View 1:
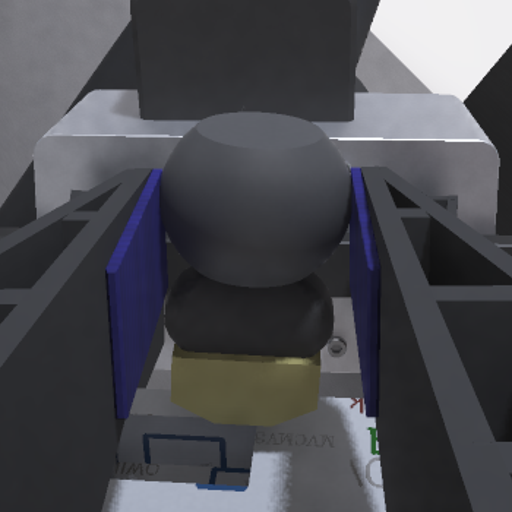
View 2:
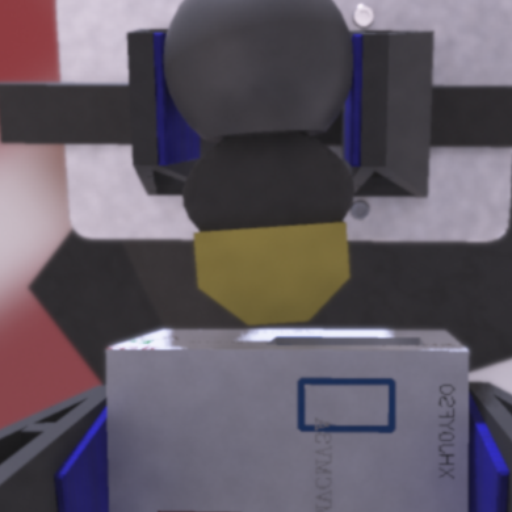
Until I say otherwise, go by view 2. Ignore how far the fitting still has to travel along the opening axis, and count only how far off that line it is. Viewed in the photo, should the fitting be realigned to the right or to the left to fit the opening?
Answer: Right
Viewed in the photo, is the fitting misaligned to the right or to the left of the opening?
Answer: Left
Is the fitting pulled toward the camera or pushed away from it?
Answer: pulled
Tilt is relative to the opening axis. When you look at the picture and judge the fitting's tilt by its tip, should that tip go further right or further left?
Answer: The tip should go further left.
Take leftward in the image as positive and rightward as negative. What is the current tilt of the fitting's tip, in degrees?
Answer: -4°
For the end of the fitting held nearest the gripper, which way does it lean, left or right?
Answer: left
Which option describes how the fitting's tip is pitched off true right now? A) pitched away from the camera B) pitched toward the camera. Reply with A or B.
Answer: A
